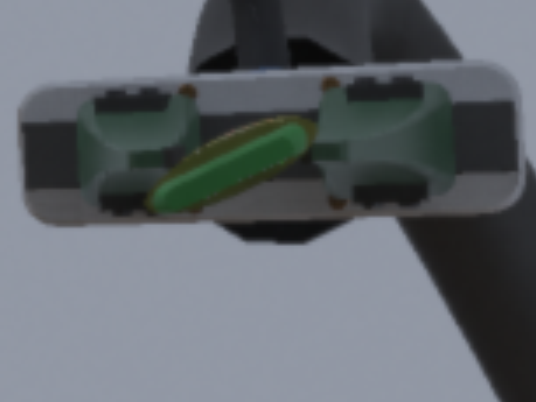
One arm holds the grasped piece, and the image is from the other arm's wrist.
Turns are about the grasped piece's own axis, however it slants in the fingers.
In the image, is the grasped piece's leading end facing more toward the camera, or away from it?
Toward
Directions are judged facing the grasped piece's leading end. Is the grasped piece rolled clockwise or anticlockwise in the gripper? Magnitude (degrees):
Anticlockwise, 24°
